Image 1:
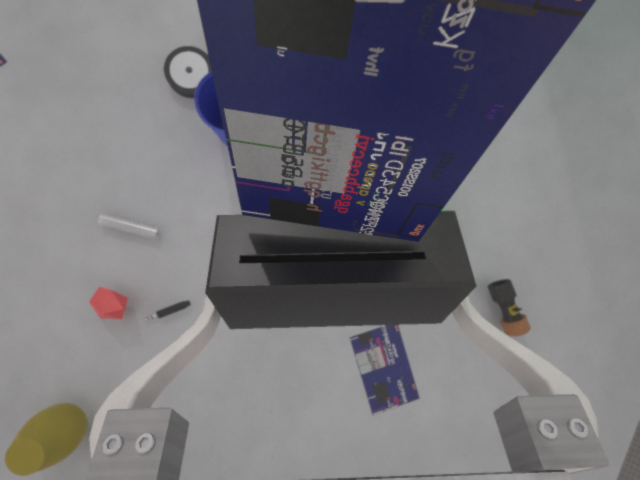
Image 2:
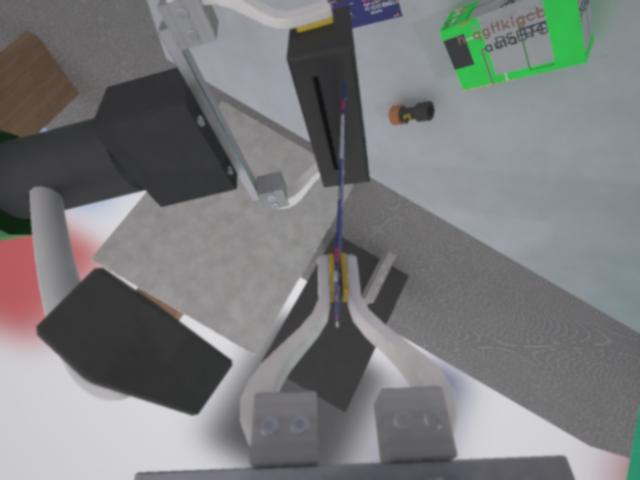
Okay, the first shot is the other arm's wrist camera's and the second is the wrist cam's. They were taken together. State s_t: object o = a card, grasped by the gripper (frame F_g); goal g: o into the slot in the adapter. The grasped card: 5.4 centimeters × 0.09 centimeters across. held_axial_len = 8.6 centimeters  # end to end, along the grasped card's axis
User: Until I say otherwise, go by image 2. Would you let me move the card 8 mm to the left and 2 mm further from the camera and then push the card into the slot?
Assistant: No. Swing the card's back end 3° to the right and 5° nearer to the camera, pivoting on its tip. Turn it 9° anticlockwise, as seen from its back end. Then make that move, and guide it straight in.
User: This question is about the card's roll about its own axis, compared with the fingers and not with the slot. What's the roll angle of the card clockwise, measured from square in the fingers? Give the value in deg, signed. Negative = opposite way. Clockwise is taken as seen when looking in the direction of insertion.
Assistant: -3
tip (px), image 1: (330, 227)
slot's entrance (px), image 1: (333, 257)
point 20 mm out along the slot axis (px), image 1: (336, 219)
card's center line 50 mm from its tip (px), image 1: (362, 89)
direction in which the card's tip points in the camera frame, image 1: [-0.09, 0.46, 0.88]
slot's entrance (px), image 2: (327, 129)
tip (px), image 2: (343, 131)
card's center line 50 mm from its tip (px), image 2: (340, 221)
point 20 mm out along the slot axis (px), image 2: (327, 158)
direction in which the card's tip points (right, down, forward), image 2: [0.06, -0.87, 0.48]
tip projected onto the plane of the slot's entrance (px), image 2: (343, 126)
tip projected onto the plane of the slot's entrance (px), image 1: (330, 234)
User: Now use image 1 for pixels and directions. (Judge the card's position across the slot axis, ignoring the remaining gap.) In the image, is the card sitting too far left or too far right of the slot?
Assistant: Left
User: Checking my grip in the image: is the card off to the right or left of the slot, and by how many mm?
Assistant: Left, 1 mm
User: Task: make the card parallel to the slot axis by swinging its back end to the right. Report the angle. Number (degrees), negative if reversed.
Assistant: -5
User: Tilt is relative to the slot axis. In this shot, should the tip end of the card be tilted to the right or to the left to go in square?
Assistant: It should be tilted to the right.
